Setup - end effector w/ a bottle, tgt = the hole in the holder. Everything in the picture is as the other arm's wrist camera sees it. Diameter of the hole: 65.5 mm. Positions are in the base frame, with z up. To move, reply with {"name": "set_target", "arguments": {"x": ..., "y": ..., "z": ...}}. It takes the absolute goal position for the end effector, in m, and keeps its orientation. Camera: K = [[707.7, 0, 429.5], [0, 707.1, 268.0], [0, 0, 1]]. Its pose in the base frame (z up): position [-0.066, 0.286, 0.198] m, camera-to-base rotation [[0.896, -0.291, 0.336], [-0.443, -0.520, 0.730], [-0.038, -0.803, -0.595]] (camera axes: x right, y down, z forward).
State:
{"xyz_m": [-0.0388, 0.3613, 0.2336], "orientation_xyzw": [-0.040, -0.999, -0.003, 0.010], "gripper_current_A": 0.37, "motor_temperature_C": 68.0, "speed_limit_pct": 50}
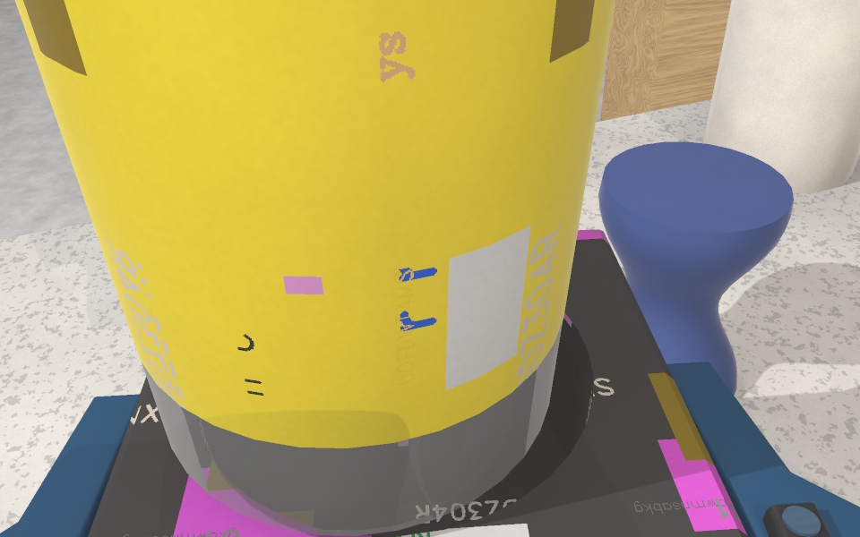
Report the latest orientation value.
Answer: [-0.040, -0.999, -0.003, 0.010]
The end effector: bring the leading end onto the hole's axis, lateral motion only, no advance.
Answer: {"name": "set_target", "arguments": {"x": -0.0320, "y": 0.3630, "z": 0.2335}}
